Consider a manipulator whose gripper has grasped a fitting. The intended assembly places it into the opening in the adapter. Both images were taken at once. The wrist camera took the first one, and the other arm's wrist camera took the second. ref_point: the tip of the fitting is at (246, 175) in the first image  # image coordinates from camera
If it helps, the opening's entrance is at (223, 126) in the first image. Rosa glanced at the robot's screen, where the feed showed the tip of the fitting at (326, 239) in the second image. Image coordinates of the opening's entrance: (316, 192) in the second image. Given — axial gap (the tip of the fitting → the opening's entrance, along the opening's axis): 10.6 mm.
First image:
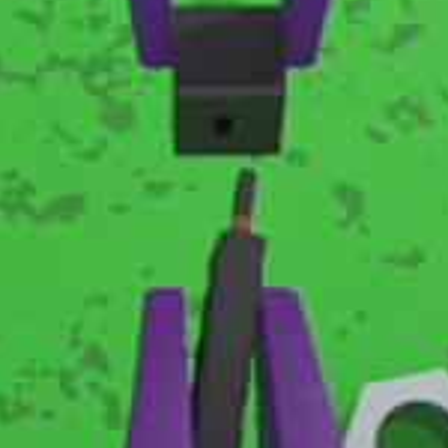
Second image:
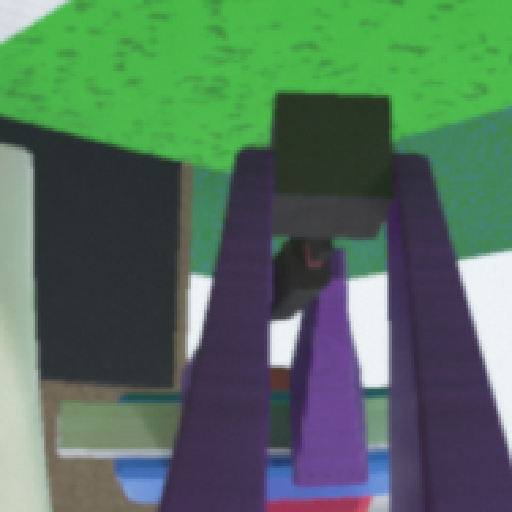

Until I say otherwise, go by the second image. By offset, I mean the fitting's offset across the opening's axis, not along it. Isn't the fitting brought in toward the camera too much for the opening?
Yes
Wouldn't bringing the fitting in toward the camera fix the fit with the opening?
No
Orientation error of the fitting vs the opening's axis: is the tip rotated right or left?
Right
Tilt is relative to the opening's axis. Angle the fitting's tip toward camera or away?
away
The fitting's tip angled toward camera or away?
toward
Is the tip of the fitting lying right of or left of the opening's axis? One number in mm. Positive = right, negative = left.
3.3
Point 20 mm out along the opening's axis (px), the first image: (226, 252)
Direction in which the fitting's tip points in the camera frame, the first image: [0.19, -0.76, 0.62]
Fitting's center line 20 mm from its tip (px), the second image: (298, 271)
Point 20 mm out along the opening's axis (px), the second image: (303, 240)
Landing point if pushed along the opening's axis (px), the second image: (334, 213)
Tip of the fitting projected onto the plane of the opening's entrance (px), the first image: (244, 111)
